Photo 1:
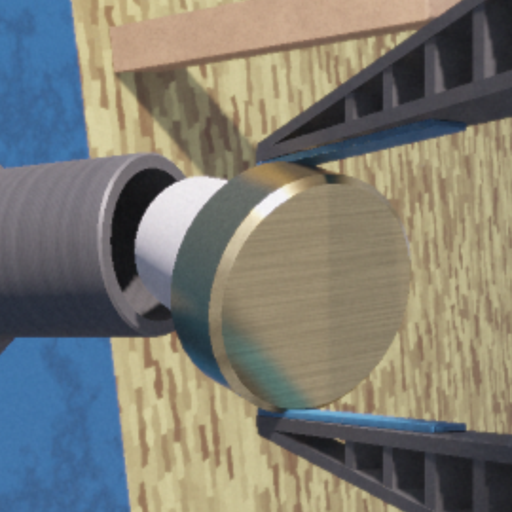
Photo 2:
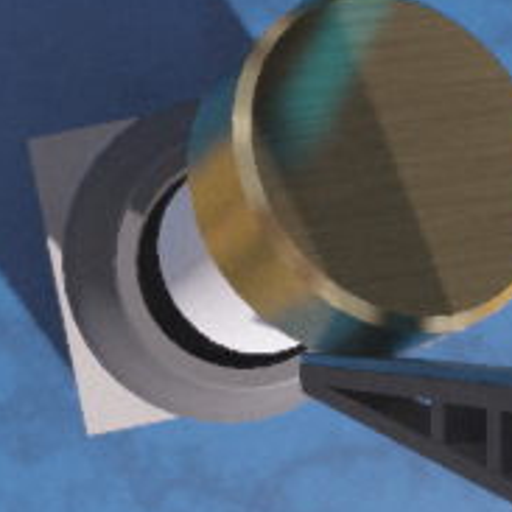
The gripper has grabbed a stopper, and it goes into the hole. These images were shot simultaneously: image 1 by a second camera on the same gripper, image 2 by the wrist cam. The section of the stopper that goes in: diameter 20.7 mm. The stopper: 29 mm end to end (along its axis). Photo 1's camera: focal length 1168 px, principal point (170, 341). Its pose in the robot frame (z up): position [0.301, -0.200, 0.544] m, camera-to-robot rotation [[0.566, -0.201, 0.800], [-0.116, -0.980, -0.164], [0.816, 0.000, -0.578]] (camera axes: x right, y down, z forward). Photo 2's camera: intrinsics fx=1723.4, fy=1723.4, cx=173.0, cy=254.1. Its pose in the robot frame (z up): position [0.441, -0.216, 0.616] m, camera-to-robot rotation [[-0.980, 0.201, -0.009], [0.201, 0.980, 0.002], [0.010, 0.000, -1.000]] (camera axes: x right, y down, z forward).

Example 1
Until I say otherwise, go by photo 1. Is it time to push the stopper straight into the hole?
No. Swing the stopper's back end 14.7° up in the image and 25.2° away from the camera, pivoting on its leading end. Then push it straight in.
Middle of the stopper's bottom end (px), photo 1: (194, 243)
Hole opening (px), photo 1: (157, 244)
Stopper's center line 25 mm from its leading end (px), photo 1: (302, 291)
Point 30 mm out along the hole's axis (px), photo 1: (354, 233)
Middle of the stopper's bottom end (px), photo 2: (248, 258)
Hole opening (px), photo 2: (244, 259)
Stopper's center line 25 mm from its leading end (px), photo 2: (382, 167)
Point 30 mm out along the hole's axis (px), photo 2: (264, 260)
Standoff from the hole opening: 6.1 mm
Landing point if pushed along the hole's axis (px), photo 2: (245, 257)
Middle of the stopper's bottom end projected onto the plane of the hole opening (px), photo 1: (157, 245)

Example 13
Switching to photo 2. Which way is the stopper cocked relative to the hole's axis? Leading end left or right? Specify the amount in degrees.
Left, 22.5°
